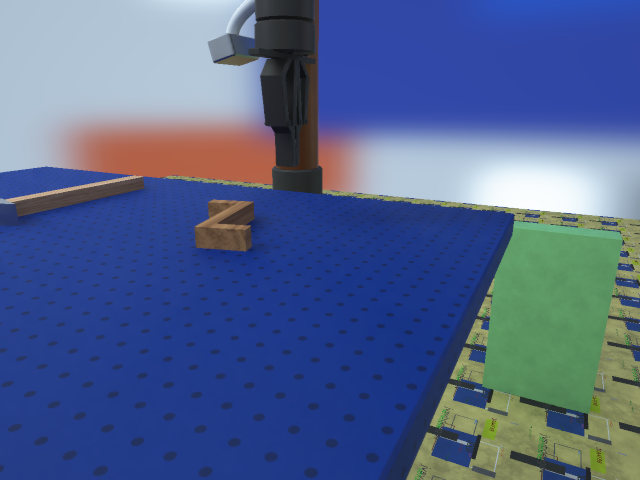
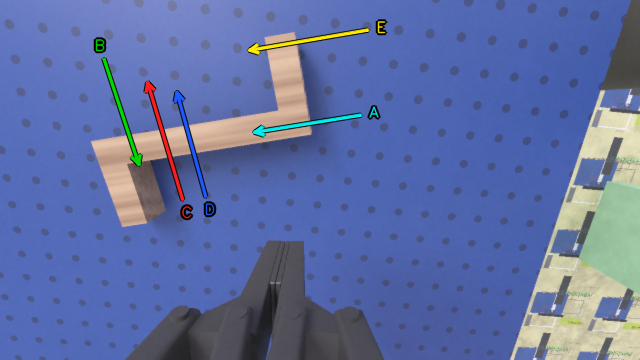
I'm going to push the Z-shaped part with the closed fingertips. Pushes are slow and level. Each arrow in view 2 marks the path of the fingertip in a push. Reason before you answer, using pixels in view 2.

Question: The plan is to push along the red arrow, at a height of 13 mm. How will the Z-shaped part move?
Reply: Center of mass: (208, 135)
Path: (182, 199) to (147, 82)
Looking along the push, its line passes 24 mm left of the center of mass.
Pushing on the left turns it clockwise.
Answer: It slides, and turns clockwise by about 35° (seen from above).
